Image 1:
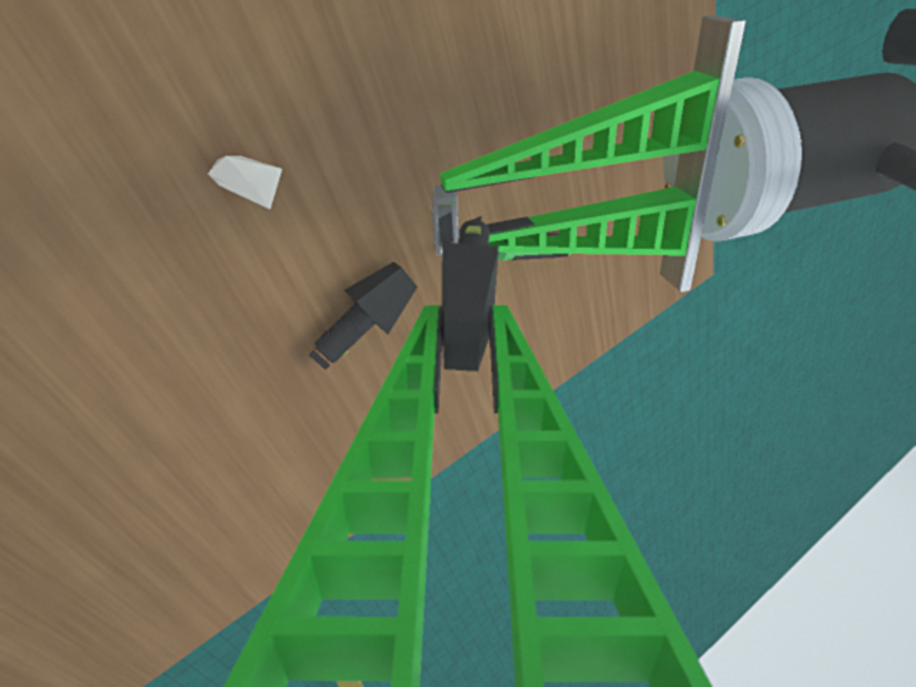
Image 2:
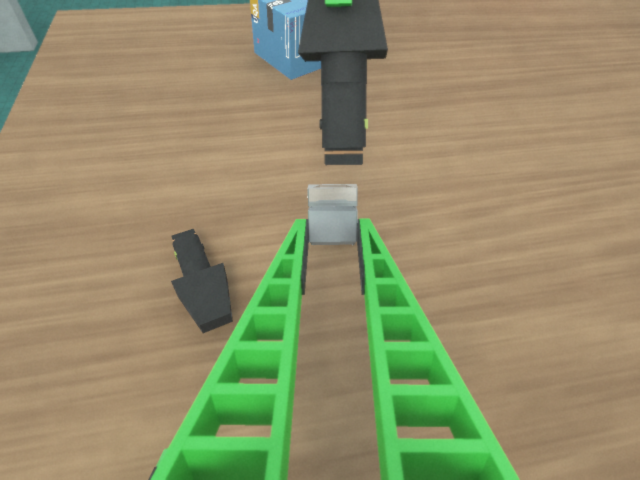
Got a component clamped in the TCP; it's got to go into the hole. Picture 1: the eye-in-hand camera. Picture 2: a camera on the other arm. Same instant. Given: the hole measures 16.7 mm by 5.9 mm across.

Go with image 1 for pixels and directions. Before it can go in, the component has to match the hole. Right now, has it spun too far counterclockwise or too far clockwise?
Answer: clockwise
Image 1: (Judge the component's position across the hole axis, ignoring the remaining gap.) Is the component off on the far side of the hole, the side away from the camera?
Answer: No
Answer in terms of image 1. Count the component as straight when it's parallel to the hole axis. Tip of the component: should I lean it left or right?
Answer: Left.
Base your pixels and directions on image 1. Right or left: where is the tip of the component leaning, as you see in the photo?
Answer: right
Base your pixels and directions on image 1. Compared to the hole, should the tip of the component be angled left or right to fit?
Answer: Left.
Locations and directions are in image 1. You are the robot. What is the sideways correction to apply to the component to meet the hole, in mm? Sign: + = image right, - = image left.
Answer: -10.8 mm
